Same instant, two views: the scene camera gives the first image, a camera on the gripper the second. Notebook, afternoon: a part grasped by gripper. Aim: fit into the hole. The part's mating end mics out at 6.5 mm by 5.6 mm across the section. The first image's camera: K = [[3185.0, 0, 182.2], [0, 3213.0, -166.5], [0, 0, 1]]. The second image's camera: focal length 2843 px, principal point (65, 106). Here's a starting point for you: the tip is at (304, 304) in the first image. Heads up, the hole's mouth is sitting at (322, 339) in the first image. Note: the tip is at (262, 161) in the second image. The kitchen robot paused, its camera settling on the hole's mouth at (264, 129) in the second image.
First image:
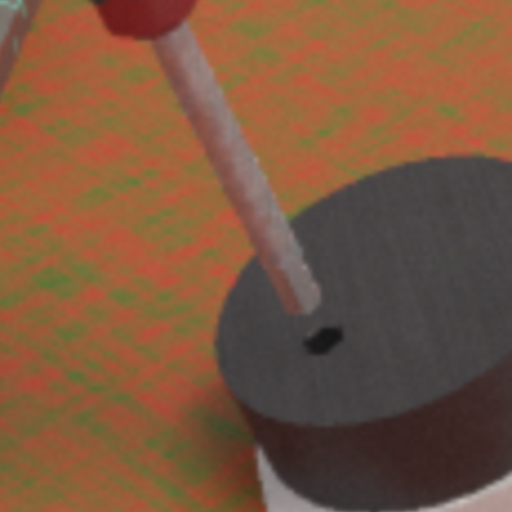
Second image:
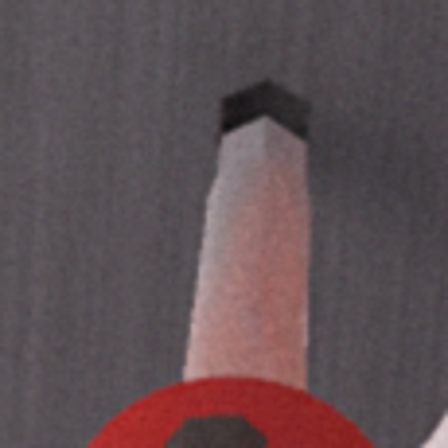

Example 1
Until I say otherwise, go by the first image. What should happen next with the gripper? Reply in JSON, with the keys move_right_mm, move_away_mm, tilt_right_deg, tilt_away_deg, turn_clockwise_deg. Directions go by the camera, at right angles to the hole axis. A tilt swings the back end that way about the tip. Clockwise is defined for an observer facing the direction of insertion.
{"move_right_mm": 0.0, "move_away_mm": -0.1, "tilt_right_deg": 0, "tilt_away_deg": 0, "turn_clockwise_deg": 0}
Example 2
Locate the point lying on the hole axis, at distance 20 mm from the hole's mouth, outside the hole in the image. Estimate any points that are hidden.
(275, 246)
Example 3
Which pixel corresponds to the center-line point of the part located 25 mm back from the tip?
(244, 185)
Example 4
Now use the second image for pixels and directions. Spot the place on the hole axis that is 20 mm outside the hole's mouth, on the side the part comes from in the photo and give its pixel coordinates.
(258, 216)
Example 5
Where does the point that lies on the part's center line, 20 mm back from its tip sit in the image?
(255, 255)
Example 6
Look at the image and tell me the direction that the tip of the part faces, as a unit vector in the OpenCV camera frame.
[0.09, -0.27, 0.96]
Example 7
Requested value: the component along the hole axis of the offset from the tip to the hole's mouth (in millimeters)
7.6 mm
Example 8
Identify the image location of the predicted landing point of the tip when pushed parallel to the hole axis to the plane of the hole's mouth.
(264, 129)
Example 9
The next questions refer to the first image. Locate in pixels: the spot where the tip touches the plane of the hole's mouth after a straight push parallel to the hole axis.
(322, 339)
